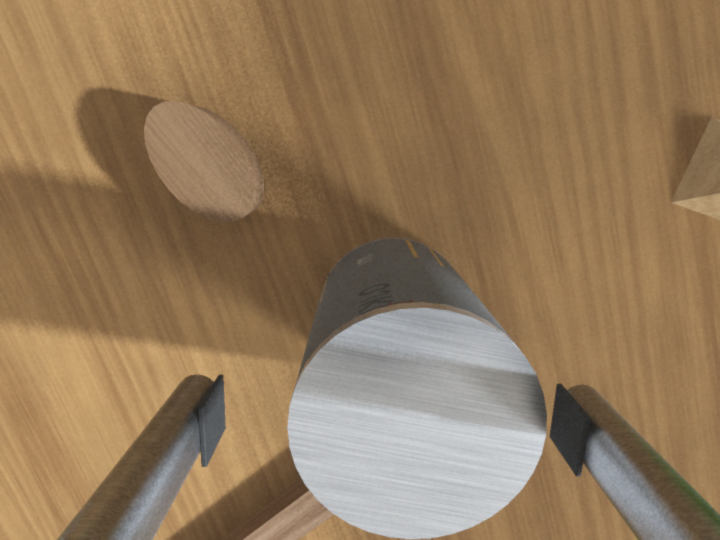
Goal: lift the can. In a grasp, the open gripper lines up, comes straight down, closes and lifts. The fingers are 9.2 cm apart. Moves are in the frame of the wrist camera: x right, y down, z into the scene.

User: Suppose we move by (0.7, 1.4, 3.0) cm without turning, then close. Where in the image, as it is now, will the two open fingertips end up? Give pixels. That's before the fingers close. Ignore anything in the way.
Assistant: (270, 417) and (537, 424)

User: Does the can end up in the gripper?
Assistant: Yes.

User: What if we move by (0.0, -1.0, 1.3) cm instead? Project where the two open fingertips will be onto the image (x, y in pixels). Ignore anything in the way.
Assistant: (237, 355) and (535, 363)

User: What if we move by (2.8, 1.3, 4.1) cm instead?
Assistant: (334, 405) and (584, 411)

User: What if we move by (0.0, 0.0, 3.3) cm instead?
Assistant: (251, 375) and (514, 382)

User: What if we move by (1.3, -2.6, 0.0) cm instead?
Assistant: (271, 308) and (598, 317)

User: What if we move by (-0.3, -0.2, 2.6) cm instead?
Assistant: (238, 374) and (512, 381)

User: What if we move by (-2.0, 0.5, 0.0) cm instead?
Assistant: (151, 420) and (479, 428)

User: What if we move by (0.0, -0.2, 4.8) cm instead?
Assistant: (261, 360) and (501, 367)

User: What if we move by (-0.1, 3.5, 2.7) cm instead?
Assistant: (244, 483) and (516, 490)
